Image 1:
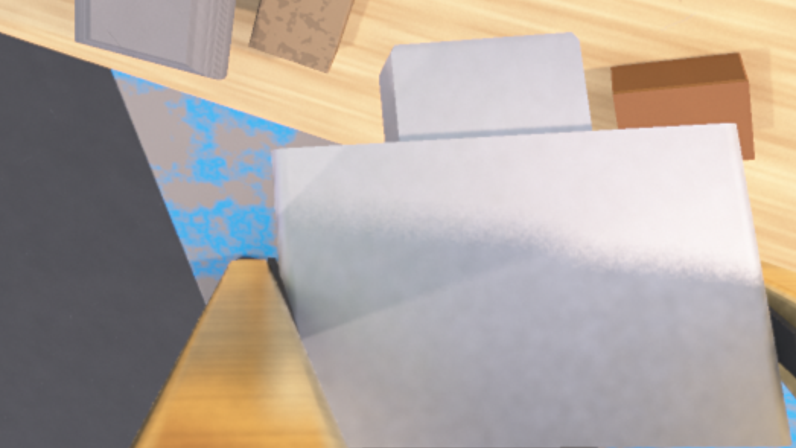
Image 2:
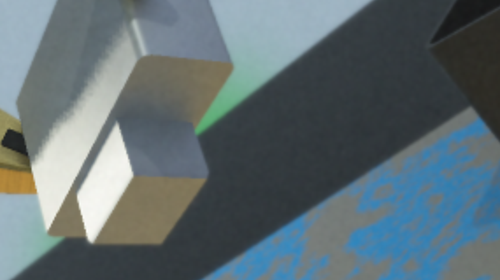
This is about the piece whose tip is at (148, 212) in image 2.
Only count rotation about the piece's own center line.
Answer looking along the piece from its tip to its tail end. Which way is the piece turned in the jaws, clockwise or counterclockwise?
Clockwise
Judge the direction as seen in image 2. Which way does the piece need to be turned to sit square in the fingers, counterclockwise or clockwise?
Counterclockwise
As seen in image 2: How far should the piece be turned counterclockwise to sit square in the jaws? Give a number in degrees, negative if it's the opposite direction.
12
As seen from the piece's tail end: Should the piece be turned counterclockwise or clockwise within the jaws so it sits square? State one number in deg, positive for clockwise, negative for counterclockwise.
12
